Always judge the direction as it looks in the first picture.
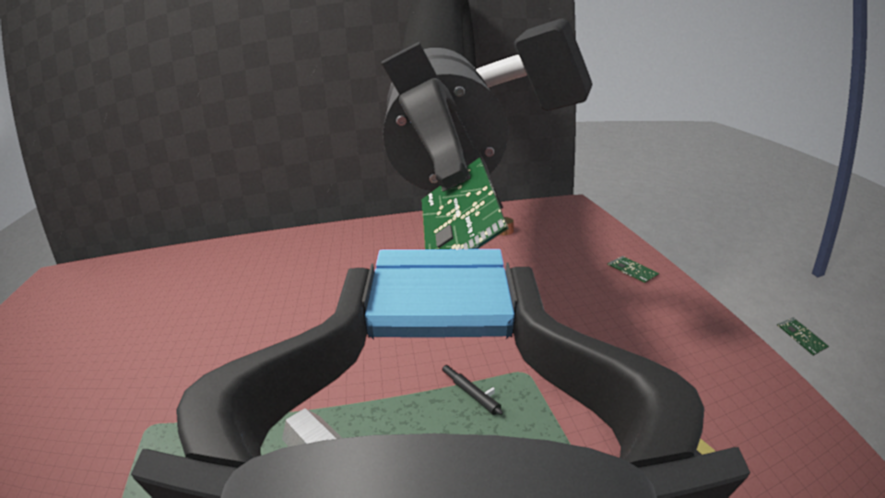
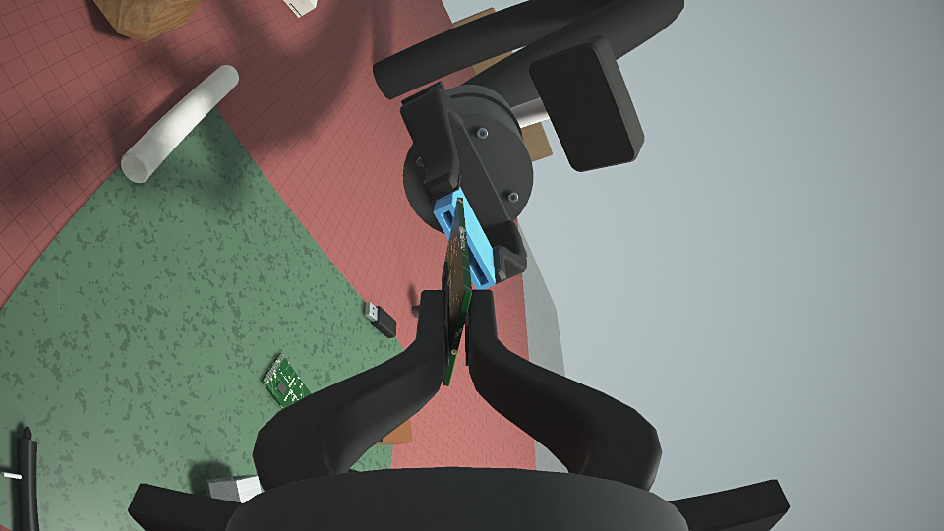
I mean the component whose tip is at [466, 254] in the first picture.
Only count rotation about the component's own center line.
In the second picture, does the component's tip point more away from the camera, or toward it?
Away
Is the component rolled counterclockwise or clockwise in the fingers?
Counterclockwise
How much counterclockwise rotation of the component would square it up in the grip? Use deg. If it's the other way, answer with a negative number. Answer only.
-11
